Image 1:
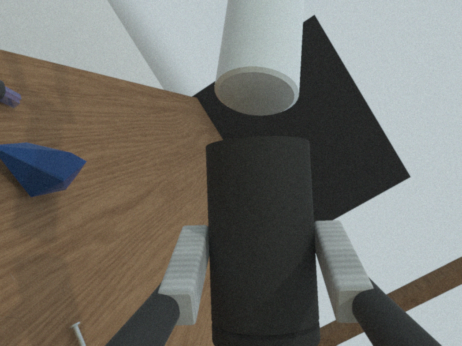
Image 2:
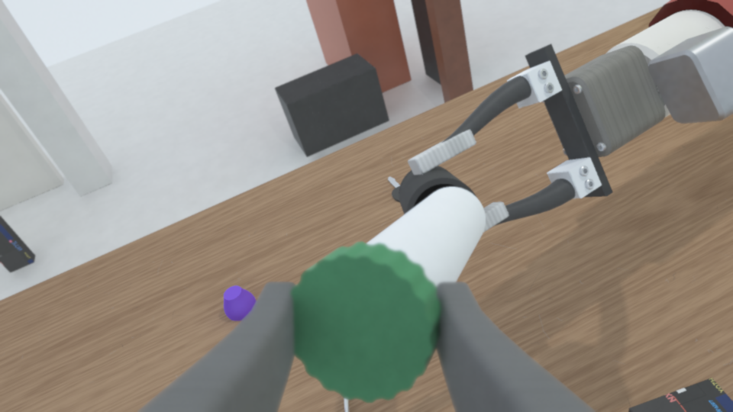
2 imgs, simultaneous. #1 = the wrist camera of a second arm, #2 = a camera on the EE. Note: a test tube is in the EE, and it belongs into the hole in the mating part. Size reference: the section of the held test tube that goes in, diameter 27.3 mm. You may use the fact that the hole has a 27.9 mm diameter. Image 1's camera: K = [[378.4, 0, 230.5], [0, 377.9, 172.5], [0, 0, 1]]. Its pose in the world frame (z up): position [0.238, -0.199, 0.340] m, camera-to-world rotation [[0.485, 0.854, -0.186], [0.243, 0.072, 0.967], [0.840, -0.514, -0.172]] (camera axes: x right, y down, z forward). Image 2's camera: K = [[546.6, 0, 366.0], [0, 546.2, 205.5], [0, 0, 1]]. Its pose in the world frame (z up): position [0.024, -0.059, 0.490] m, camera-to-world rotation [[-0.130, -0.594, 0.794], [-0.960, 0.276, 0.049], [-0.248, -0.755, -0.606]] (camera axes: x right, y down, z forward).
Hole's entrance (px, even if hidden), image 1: (256, 145)
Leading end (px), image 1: (255, 95)
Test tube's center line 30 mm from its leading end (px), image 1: (263, 23)
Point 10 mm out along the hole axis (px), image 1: (255, 115)
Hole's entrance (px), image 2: (443, 214)
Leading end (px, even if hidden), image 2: (453, 218)
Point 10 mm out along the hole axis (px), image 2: (446, 218)
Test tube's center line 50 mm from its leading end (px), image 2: (426, 248)
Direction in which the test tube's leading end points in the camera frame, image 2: [0.32, -0.18, 0.93]
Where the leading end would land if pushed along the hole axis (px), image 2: (447, 211)
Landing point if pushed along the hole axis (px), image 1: (258, 144)
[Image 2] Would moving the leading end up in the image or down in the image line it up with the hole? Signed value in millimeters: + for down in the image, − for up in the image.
+1
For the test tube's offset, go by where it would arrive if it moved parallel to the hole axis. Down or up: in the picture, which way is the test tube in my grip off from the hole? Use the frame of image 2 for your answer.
up
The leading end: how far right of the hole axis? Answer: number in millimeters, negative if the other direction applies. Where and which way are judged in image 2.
+2
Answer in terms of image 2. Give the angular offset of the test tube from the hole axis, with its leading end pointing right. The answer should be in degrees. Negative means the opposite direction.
+19
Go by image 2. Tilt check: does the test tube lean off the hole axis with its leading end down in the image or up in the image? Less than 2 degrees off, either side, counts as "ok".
ok
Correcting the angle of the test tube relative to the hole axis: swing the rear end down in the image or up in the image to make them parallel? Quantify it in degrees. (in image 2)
Up, 1 degree
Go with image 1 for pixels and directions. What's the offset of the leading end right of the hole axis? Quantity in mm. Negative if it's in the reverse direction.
0
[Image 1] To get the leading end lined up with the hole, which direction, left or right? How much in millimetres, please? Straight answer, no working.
0 mm
